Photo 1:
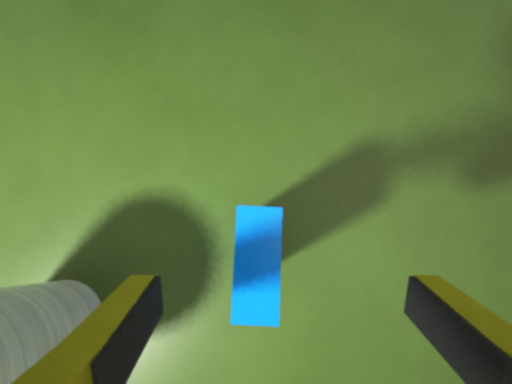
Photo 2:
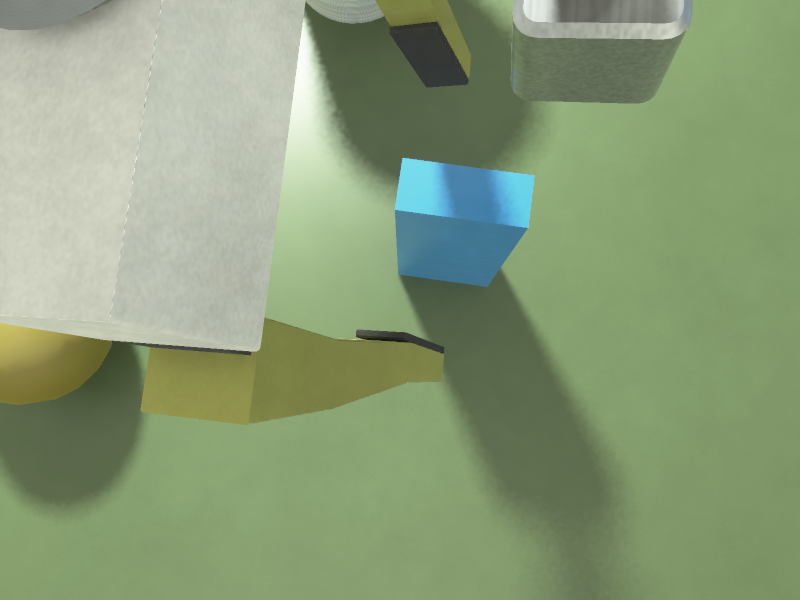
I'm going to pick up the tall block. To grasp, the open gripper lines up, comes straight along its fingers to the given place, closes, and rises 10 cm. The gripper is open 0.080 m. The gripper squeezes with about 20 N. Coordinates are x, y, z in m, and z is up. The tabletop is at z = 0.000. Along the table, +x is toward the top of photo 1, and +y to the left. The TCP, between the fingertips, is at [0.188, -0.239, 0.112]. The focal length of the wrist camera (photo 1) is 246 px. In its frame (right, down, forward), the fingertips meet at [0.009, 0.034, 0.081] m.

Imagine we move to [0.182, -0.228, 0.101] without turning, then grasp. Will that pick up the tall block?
Yes.

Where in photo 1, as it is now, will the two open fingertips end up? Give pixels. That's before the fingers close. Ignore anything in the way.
[143, 300] and [359, 300]

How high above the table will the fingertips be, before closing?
0.101 m
